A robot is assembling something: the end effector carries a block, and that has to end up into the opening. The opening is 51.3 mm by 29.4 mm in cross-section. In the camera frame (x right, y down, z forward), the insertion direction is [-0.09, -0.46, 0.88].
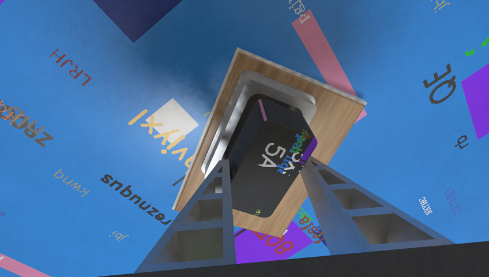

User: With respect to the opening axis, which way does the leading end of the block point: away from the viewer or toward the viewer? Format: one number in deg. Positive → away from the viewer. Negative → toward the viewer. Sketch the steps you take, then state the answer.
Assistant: Leading end at x=260, y=146
20 mm back along its center line: x=265, y=169
If it were straight, that would be at x=266, y=168
The difference has a component of 0.8 px away from the viewer
At about 1.83 px/mm, that's 0.8 / 1.83 = 0.4 mm
Its back end leans asin(0.4 / 20) = 1° that way, so its leading end points toward the viewer
Answer: -1
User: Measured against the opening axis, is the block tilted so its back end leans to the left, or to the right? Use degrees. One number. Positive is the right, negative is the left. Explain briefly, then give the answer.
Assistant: Leading end at x=260, y=146
20 mm back along its center line: x=265, y=169
If it were straight, that would be at x=266, y=168
The difference has a component of 1.4 px to the left
At about 2.22 px/mm, that's 1.4 / 2.22 = 0.6 mm
Its back end leans asin(0.6 / 20) = 2° that way, so its leading end points to the right
Answer: -2
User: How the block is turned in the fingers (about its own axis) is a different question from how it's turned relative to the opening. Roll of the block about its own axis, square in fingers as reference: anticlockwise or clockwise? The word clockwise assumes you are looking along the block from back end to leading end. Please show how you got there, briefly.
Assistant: Across its leading end, its midline runs from x=238, y=138 to x=282, y=154
Square in the fingers, that would run from x=235, y=148 to x=285, y=145
So it's rolled about 26° clockwise
Answer: Clockwise
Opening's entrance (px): x=258, y=145
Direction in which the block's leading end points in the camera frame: [-0.07, -0.49, 0.87]
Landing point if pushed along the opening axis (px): x=260, y=145
